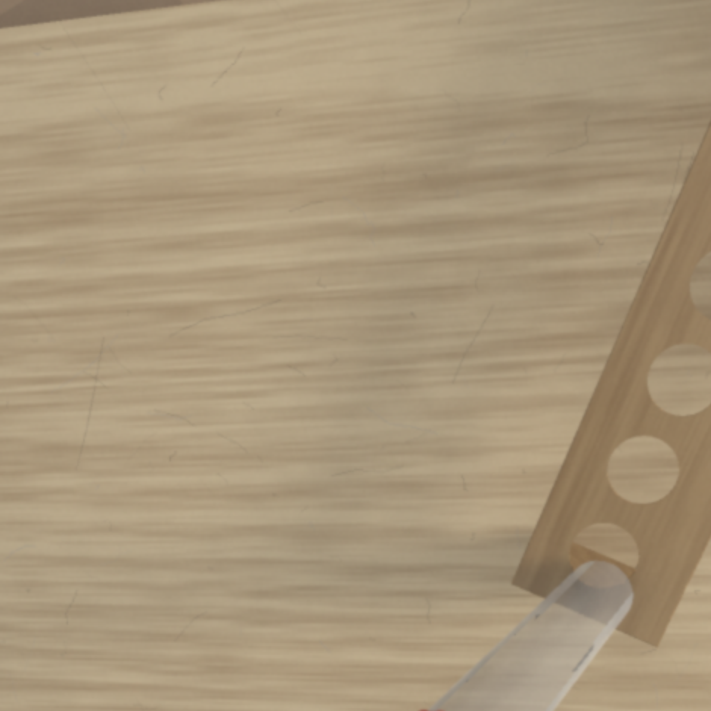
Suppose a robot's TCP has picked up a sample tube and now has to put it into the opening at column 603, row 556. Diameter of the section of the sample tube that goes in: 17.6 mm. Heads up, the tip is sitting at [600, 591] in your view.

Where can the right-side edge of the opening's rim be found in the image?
[638, 559]

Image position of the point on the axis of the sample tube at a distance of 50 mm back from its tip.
[543, 655]

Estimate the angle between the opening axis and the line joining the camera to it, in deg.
15 deg

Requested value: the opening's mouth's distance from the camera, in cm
26.0 cm

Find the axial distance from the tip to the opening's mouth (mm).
3 mm

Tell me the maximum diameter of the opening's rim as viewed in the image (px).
69 px

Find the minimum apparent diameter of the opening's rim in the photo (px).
66 px

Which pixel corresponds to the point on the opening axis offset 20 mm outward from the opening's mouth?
[602, 577]

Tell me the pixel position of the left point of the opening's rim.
[569, 553]

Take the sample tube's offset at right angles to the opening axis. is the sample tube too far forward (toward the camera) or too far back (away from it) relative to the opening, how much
too far back, 9 mm

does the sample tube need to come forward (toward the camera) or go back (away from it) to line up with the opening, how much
forward, 9 mm

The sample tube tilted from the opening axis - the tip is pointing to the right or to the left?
right

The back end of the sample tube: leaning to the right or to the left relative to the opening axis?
left

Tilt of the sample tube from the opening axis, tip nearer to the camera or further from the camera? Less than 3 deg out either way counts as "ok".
ok

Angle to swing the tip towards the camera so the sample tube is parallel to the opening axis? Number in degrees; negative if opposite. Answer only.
-1
